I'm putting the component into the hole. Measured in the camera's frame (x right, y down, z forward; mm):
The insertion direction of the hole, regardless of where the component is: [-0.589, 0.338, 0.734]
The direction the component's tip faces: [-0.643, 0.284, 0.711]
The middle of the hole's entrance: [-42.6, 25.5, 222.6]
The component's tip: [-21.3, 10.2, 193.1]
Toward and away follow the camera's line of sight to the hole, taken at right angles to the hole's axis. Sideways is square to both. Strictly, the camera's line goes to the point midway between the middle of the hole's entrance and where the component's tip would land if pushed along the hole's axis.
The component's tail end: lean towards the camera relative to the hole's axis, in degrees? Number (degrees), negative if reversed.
-2
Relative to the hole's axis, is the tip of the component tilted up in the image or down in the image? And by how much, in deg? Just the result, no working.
Up, 4°
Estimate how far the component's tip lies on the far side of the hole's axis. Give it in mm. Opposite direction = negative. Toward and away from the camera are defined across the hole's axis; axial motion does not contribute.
-1
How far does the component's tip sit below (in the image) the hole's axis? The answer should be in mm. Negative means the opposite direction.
-3
